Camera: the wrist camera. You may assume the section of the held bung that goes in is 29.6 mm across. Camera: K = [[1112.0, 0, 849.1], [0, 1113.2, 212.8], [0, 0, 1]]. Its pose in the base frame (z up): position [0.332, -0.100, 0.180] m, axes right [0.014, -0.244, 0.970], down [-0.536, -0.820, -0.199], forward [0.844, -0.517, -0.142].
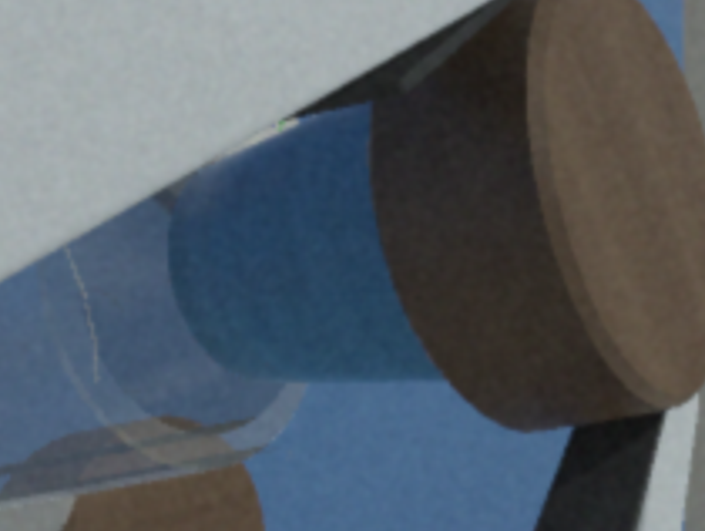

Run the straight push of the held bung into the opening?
Not yet. Tilt the held bung's back end 3 deg away from the viewer, pivoting on its leading end. Then push it straight in.
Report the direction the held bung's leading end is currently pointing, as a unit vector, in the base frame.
[0.04, -0.03, -1.00]
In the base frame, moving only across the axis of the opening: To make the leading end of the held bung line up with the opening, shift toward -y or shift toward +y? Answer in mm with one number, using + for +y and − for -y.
0
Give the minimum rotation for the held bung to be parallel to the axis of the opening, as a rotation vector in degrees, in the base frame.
[2, 3, 0]
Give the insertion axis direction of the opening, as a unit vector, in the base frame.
[0.00, 0.00, -1.00]
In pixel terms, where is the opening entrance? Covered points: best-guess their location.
(202, 283)
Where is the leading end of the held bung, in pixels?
(260, 269)
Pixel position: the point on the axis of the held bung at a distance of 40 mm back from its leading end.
(628, 188)
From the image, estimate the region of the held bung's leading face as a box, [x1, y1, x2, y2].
[167, 157, 337, 383]
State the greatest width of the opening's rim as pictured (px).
304 px
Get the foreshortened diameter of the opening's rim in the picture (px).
219 px
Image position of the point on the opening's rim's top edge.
(165, 135)
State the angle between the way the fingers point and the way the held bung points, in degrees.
85 deg
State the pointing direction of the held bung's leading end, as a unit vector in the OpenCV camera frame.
[-0.96, 0.20, 0.19]
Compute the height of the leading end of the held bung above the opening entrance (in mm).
6 mm
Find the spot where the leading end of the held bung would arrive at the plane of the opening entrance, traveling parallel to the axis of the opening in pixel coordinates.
(203, 281)
